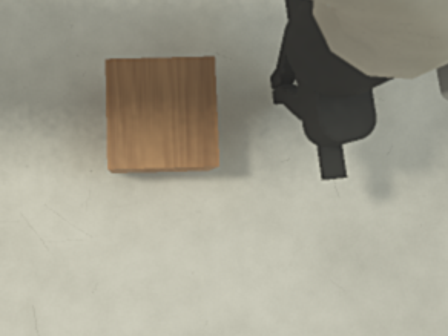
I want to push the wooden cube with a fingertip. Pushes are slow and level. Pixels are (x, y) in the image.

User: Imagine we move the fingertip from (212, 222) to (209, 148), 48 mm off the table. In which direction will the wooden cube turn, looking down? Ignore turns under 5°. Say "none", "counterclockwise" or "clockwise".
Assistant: counterclockwise
